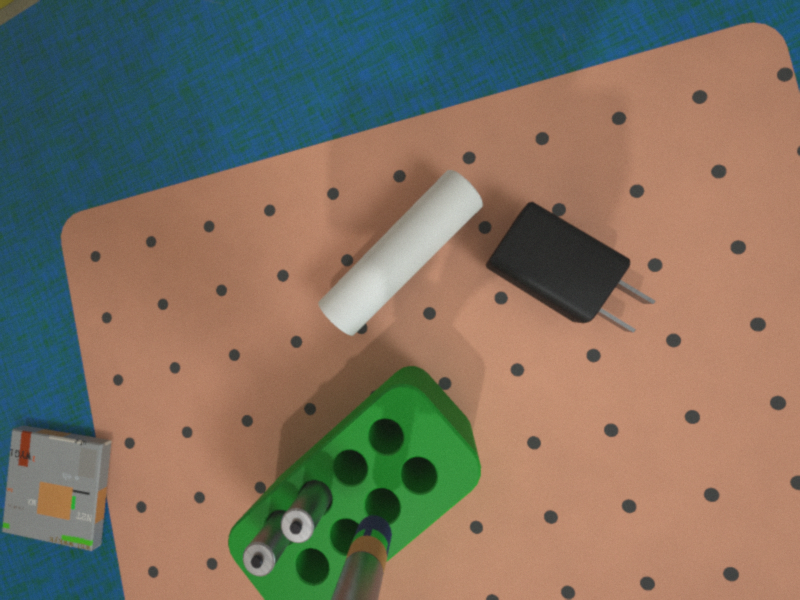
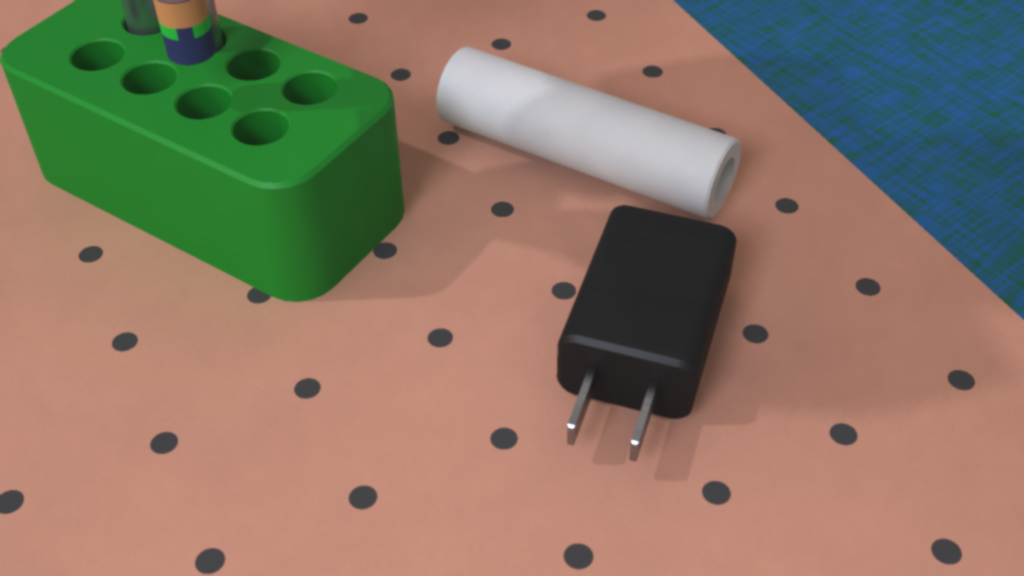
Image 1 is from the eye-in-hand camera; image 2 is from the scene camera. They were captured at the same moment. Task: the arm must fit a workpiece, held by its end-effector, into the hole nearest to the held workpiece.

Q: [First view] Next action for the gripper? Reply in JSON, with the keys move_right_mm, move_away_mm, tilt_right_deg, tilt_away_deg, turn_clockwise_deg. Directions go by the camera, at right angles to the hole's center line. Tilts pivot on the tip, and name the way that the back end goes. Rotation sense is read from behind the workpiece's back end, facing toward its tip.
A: {"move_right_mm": 0.0, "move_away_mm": 0.0, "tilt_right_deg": 0, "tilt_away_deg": 0, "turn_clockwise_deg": 0}
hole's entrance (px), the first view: [382, 506]
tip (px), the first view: [374, 532]
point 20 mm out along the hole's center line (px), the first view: [369, 548]
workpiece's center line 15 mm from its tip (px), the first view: [363, 570]
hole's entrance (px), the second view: [203, 101]
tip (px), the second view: [192, 52]
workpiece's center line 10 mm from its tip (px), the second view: [182, 12]
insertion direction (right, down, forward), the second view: [0.01, 0.69, 0.72]
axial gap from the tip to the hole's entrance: 13.1 mm
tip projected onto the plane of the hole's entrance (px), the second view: [203, 101]
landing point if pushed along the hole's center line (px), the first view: [382, 506]
